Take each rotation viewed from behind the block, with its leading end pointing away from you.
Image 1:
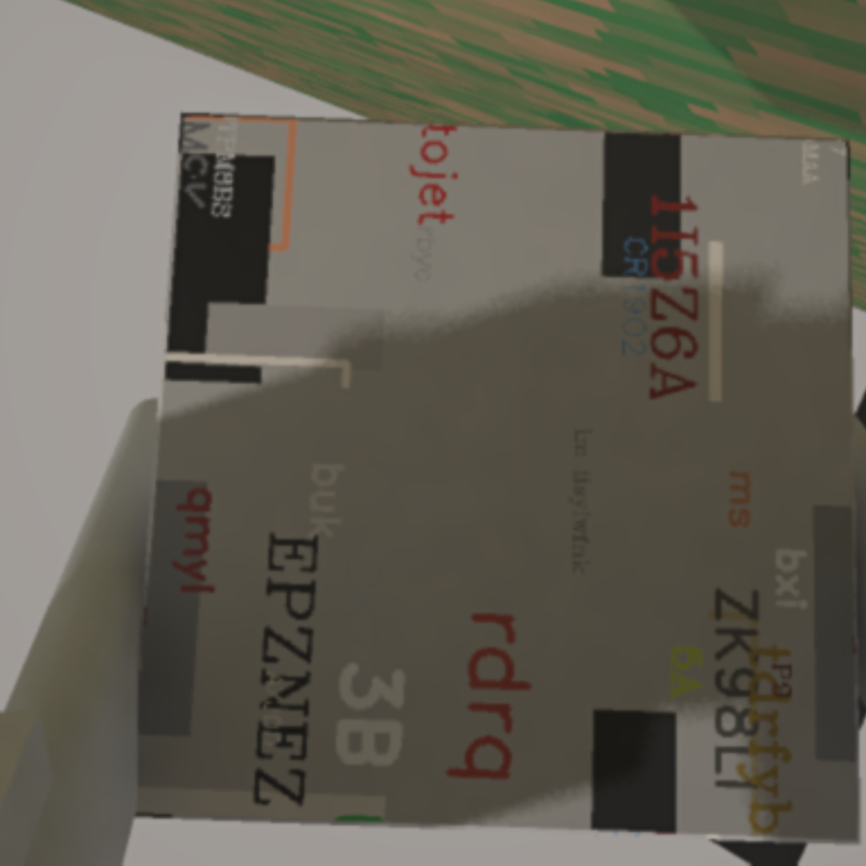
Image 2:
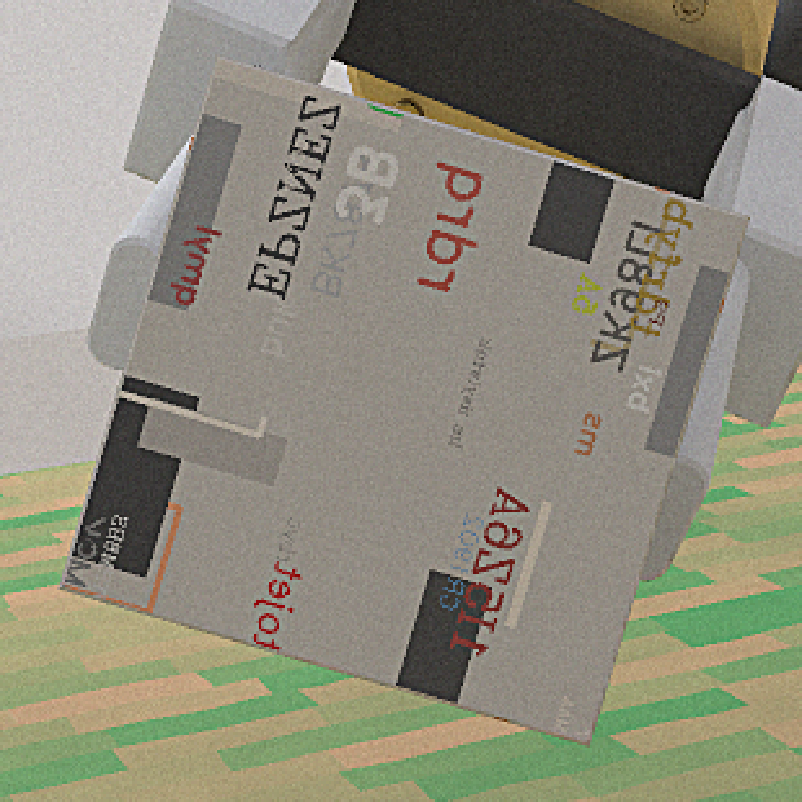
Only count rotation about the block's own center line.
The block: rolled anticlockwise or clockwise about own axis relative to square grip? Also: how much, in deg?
5° clockwise
